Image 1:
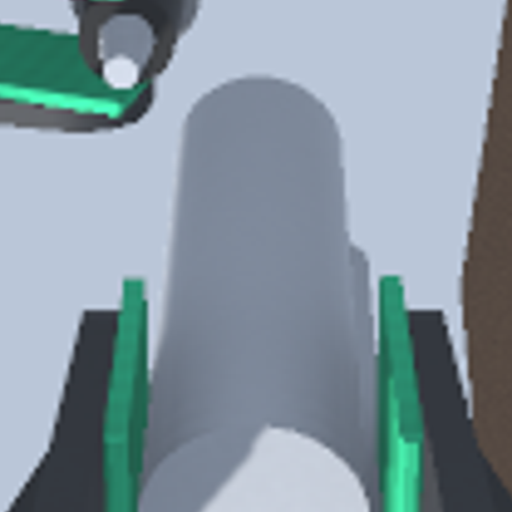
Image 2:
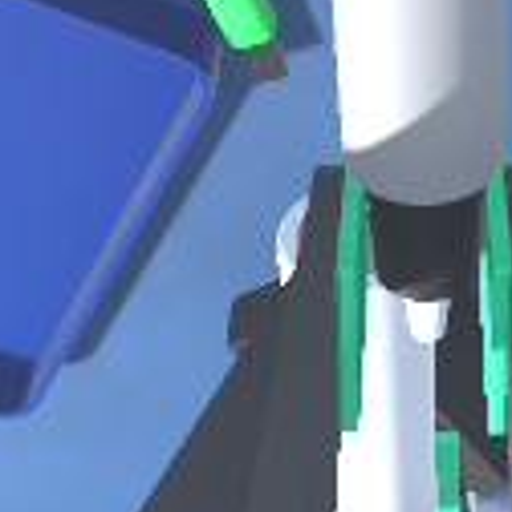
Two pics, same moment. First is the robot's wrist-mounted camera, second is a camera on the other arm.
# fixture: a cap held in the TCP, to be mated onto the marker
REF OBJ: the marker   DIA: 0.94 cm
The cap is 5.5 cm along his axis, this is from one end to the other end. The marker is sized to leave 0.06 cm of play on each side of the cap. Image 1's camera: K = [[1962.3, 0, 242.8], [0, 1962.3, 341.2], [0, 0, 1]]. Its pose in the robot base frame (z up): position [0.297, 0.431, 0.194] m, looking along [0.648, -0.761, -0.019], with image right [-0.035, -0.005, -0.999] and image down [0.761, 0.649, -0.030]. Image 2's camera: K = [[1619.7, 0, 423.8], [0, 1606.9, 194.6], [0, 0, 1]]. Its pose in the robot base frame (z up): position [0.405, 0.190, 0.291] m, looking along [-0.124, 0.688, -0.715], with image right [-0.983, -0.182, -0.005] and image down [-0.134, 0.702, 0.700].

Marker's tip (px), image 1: (121, 73)
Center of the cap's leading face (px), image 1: (259, 152)
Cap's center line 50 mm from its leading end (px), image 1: (254, 475)
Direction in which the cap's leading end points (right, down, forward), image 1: [0.01, -0.49, 0.87]
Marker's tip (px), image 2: (427, 329)
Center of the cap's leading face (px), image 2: (354, 233)
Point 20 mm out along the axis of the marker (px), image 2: (431, 470)
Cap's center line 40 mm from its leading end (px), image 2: (370, 496)
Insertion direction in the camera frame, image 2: [-0.02, -0.72, -0.69]
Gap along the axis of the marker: 0.2 mm
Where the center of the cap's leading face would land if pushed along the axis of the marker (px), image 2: (354, 231)
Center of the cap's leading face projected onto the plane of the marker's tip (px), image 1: (259, 151)

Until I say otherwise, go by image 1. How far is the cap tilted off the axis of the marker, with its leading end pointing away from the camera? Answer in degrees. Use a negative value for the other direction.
0

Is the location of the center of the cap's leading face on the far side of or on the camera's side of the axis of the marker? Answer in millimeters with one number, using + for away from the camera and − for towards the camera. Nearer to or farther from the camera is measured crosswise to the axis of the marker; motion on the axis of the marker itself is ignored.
+6.0

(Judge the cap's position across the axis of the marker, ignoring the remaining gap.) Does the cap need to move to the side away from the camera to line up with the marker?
No

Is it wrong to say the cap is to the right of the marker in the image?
No

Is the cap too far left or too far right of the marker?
right

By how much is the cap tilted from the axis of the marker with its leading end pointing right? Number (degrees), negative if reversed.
0

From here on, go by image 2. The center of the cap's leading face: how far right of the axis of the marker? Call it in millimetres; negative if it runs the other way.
-6.0

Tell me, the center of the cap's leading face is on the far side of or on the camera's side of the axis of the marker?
Far side

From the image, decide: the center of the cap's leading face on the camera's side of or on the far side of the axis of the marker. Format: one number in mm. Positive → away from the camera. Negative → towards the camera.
+12.1
